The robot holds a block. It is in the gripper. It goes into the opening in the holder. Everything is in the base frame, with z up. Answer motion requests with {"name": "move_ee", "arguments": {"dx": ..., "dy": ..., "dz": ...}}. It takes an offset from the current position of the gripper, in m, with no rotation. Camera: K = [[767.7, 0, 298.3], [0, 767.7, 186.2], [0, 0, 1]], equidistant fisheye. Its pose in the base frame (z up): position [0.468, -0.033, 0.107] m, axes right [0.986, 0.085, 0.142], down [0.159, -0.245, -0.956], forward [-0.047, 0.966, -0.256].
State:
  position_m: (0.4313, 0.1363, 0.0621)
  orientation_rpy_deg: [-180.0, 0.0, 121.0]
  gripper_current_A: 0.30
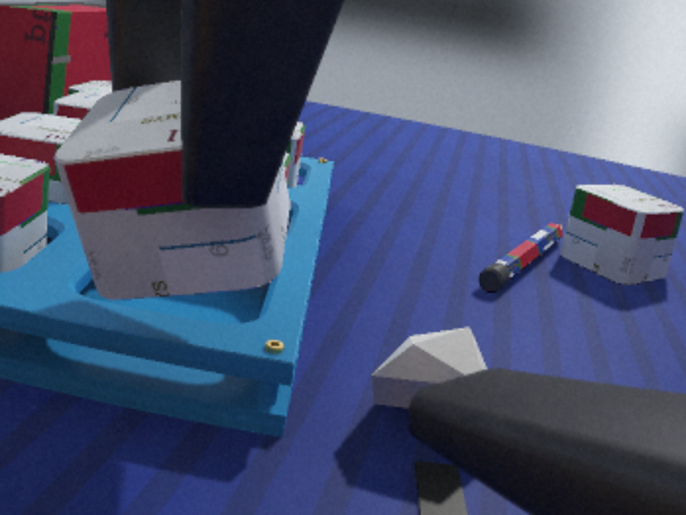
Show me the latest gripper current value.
0.30 A
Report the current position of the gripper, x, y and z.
(0.4313, 0.1363, 0.0621)
